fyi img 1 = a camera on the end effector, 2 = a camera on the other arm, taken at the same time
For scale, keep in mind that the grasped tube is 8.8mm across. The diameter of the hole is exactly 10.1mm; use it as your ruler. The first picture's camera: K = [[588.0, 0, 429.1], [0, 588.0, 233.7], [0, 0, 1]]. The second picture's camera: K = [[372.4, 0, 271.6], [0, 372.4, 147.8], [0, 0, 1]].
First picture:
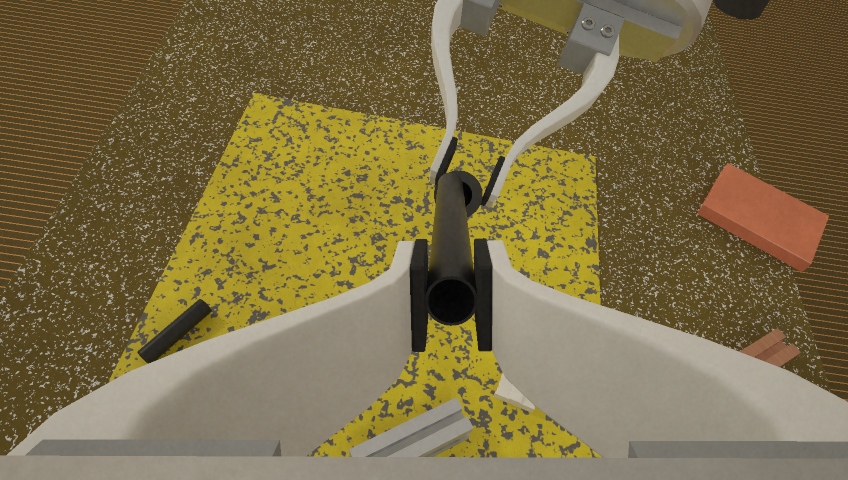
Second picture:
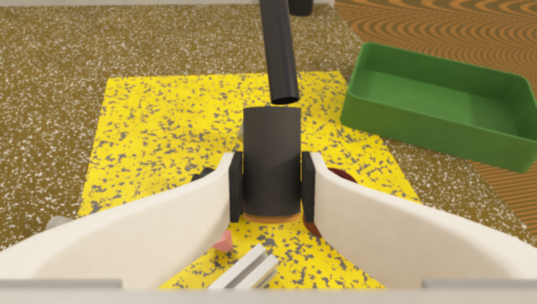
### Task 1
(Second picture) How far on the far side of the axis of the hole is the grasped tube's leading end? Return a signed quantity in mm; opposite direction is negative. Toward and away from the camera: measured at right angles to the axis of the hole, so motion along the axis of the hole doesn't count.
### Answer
-2
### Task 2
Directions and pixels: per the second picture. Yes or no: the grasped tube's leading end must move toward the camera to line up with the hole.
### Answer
No
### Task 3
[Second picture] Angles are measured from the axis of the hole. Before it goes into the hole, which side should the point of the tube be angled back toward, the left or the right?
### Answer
It should be angled back toward the left.
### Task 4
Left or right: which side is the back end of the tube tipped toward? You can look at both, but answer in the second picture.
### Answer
Left
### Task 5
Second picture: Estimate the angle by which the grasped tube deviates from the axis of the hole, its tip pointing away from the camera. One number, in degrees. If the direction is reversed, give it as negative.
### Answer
-9
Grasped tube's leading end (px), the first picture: (450, 184)
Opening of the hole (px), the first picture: (458, 194)
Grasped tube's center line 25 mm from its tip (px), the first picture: (450, 197)
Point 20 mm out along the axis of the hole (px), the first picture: (456, 194)
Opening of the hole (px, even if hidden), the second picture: (272, 108)
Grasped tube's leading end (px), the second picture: (285, 101)
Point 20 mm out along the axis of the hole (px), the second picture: (272, 42)
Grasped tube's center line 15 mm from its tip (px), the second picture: (279, 53)
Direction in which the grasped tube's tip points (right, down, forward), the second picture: [0.11, 0.98, -0.14]
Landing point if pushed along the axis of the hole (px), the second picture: (285, 108)
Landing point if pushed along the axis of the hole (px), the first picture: (450, 184)
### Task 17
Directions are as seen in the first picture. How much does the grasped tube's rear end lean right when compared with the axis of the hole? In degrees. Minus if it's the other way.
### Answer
+2
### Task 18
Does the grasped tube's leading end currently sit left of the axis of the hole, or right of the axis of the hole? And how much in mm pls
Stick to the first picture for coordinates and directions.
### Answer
3 mm left
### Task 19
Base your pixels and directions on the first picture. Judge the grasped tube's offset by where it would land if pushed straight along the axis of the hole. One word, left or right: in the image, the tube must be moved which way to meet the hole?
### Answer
right
